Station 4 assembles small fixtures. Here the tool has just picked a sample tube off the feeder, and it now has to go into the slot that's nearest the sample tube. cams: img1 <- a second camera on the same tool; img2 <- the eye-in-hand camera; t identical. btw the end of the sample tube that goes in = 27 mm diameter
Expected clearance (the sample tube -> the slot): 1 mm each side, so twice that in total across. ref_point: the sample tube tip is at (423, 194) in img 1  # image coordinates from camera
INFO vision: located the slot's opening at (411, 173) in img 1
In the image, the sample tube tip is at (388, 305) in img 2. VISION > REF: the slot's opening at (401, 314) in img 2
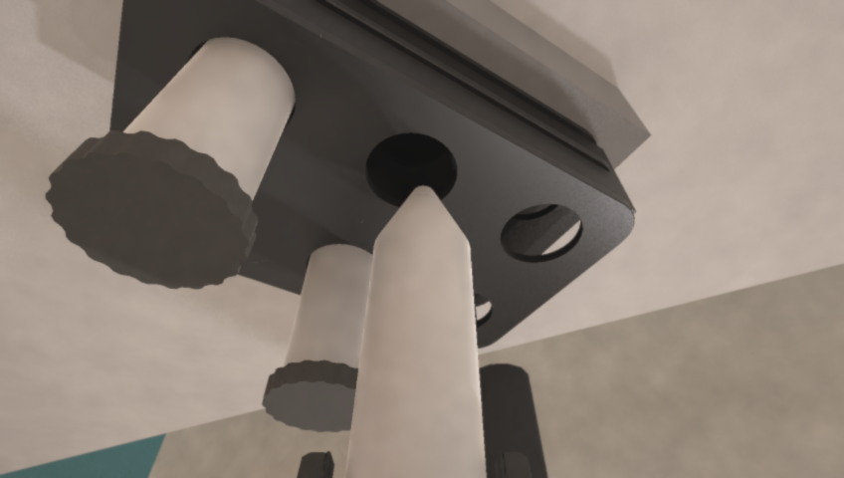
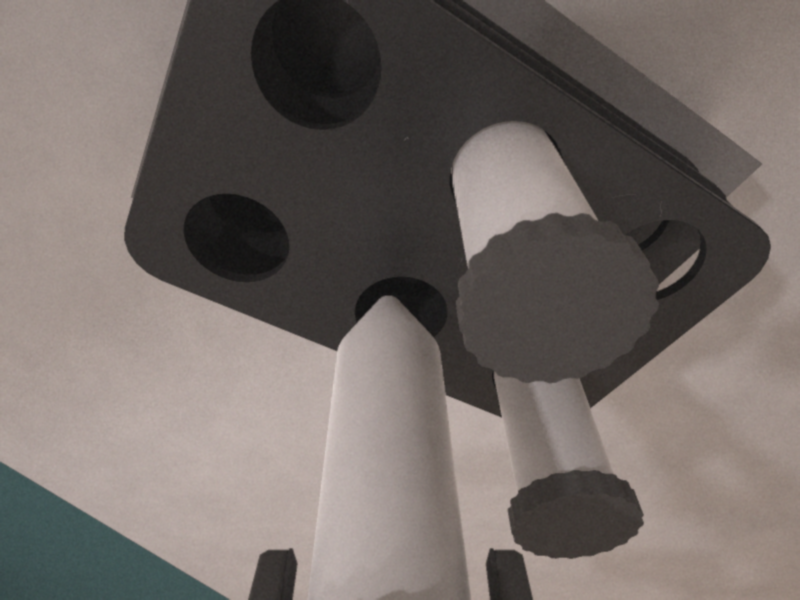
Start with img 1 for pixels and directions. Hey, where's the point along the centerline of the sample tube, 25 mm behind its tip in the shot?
(421, 253)
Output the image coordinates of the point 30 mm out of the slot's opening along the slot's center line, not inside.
(409, 240)
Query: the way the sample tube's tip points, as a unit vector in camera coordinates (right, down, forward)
[0.02, -0.74, 0.67]
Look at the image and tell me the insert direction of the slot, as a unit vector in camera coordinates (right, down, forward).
[0.00, -0.70, 0.72]
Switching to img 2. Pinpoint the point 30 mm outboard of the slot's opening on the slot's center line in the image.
(401, 387)
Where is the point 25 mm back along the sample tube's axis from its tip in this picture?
(388, 361)
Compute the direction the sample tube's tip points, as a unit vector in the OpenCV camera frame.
[-0.02, -0.58, 0.82]
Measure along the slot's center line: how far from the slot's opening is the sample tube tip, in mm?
3 mm
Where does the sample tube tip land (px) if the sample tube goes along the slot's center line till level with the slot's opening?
(388, 299)
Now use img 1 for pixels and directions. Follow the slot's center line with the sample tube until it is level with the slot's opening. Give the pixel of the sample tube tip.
(423, 188)
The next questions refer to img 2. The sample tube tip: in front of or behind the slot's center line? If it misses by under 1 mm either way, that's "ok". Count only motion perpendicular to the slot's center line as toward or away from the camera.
in front
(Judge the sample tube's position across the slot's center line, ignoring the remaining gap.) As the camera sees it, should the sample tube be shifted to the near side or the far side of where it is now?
the far side
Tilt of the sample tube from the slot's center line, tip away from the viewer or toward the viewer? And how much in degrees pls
away, 3°
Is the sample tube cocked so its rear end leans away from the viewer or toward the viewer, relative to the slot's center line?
toward
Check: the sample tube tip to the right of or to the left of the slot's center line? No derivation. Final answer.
left
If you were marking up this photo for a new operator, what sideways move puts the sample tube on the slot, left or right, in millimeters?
Right, 4 mm
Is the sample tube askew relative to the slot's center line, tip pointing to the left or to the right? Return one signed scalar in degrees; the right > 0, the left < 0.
-1
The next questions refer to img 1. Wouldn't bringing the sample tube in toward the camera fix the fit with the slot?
Yes
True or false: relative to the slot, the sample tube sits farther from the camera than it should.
True
